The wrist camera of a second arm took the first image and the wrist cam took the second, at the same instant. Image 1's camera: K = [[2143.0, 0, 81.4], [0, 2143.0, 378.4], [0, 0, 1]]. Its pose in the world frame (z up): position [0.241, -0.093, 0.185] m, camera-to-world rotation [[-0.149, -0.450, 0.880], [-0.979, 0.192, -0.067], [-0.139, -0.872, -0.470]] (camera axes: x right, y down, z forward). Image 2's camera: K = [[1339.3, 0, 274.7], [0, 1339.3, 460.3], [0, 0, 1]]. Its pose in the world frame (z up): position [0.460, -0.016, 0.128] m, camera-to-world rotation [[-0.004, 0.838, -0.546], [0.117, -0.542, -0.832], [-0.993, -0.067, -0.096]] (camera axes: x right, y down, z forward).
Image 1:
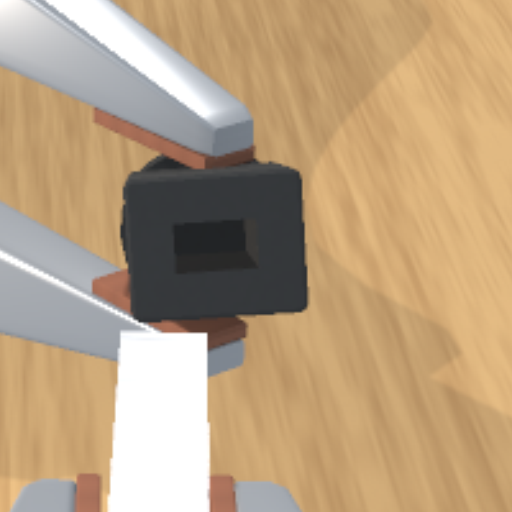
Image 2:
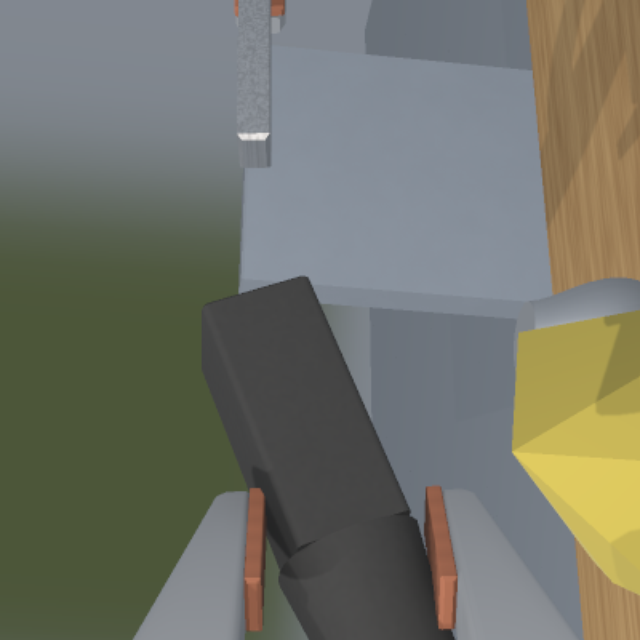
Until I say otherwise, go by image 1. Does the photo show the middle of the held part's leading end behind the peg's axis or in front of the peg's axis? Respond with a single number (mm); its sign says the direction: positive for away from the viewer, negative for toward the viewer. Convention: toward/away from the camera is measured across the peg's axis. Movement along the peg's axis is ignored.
0
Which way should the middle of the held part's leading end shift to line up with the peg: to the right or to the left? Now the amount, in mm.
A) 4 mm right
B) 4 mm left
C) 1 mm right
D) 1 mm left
B
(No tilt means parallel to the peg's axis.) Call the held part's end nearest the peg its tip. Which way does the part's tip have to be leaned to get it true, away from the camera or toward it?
Away
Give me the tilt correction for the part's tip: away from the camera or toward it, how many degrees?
Away from the camera, 20°
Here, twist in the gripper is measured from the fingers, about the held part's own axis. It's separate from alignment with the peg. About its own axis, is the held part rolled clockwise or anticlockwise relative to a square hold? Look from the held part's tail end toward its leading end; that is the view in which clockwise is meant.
clockwise
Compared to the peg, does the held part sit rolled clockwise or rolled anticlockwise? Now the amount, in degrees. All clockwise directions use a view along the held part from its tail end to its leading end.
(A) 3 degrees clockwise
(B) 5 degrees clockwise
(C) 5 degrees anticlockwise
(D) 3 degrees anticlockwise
B
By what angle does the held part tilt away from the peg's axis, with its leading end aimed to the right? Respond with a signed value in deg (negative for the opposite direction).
1
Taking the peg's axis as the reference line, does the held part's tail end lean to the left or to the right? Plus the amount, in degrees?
1 degree left
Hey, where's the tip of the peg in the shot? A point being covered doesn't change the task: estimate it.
[163, 351]
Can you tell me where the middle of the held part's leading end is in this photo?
[216, 246]
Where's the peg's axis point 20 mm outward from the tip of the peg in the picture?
[166, 230]
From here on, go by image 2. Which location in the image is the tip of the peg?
[254, 154]
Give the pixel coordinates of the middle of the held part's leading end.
[252, 323]
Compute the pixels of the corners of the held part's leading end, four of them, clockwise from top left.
[200, 303], [308, 272], [298, 340], [200, 370]
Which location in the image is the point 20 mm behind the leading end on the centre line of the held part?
[328, 506]
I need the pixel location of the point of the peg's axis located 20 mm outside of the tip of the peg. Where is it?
[253, 337]
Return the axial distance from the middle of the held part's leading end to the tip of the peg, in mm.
17
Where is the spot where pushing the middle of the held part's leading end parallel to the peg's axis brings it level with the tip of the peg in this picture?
[253, 175]
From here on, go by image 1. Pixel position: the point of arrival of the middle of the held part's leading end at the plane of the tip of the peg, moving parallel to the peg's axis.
[218, 348]
